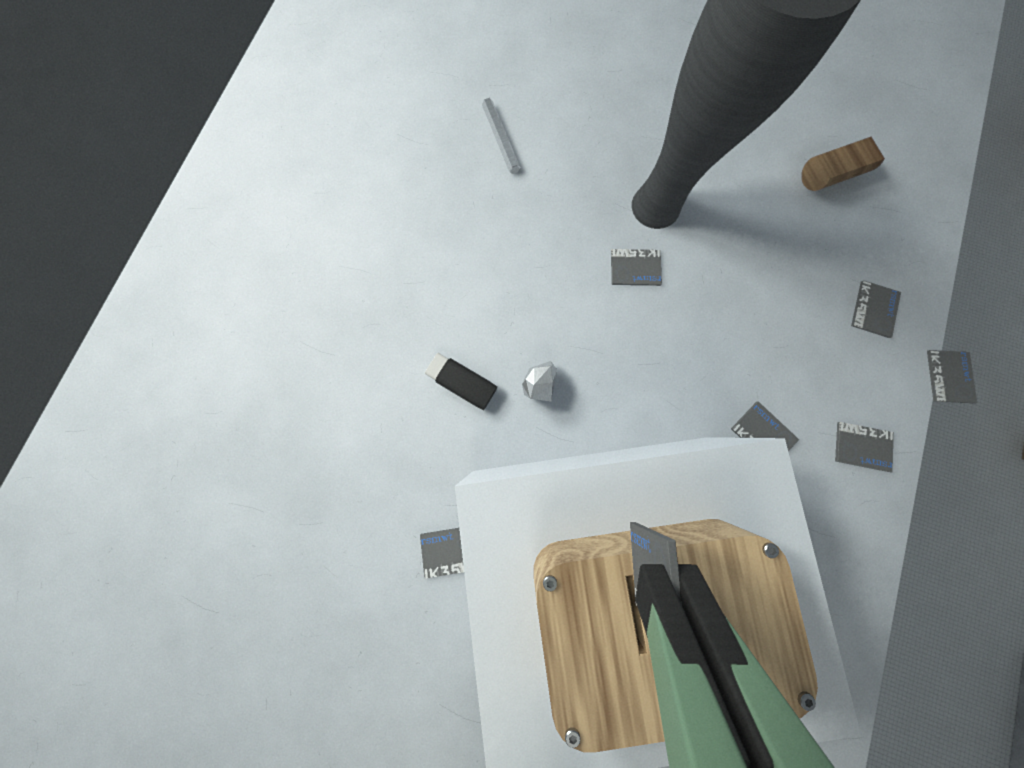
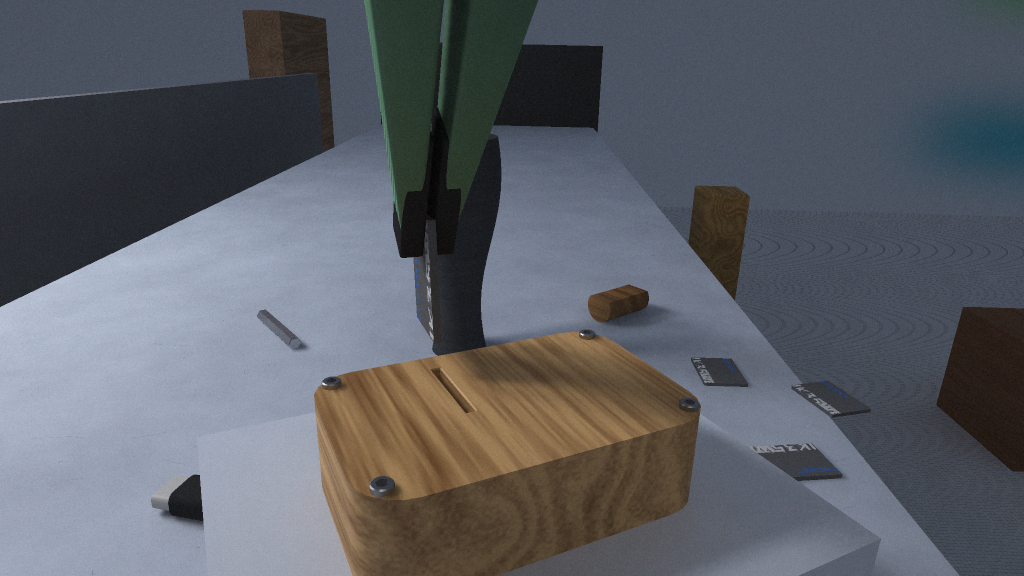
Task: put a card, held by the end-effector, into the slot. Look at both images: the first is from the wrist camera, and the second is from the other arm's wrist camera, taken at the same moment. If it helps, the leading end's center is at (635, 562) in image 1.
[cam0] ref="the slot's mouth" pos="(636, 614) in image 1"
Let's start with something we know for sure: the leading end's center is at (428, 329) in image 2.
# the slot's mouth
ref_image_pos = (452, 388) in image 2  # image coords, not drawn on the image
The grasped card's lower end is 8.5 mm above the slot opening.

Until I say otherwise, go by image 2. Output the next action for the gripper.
Tilt the card's rear end 5.0 degrees towards the camera, pivoting on its leading end. Twist it 8.0 degrees counterclockwise, as seen from its rear end. Move the card 6 mm right and 18 mm towards the camera. Then slide it straight in.
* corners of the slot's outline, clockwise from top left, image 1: (626, 576), (633, 575), (647, 653), (640, 654)
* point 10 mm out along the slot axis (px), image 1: (647, 630)
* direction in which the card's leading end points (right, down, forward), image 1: [0.02, 0.25, 0.97]
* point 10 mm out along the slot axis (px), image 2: (452, 352)
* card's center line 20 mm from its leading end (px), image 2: (424, 258)
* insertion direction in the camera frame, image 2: [-0.02, 0.94, 0.34]
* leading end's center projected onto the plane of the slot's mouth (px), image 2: (429, 357)
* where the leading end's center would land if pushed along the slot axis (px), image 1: (627, 553)
